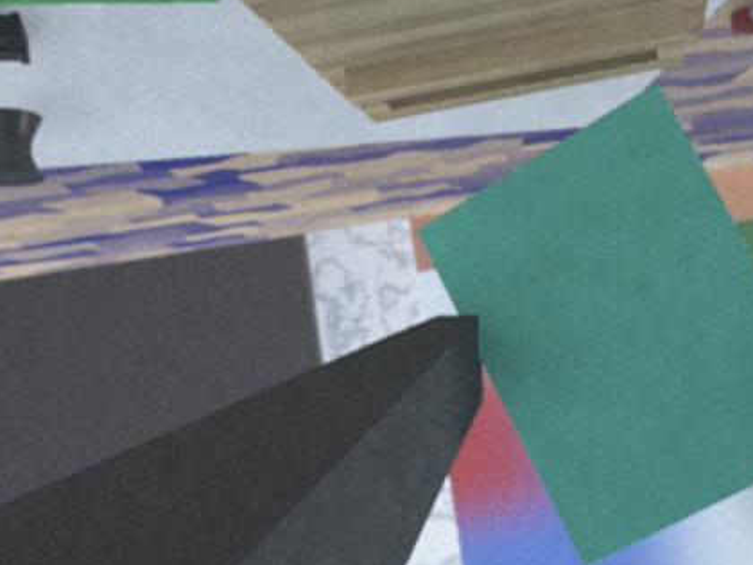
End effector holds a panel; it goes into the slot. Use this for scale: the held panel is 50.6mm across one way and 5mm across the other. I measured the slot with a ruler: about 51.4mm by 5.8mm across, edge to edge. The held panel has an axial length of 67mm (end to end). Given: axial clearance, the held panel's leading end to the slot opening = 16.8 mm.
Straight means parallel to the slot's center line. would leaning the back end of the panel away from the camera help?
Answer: yes
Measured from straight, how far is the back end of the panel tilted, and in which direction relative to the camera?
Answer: 2°, toward the camera
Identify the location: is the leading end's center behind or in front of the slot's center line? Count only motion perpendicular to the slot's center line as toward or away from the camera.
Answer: in front
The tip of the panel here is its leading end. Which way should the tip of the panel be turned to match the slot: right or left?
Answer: Right
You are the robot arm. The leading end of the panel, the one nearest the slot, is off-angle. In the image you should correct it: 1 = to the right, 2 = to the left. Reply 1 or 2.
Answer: 1
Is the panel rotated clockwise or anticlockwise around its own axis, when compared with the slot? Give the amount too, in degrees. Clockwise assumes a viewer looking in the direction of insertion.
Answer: anticlockwise, 14°
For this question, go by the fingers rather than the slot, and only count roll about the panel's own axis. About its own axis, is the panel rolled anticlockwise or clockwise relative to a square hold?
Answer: anticlockwise
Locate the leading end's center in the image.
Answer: x=536, y=160
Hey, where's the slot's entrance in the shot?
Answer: x=523, y=80
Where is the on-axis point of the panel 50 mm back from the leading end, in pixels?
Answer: x=668, y=412
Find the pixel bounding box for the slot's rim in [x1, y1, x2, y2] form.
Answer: [383, 48, 659, 111]
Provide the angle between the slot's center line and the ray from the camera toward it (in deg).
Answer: 69°
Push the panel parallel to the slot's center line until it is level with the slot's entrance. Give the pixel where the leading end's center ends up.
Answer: x=520, y=71
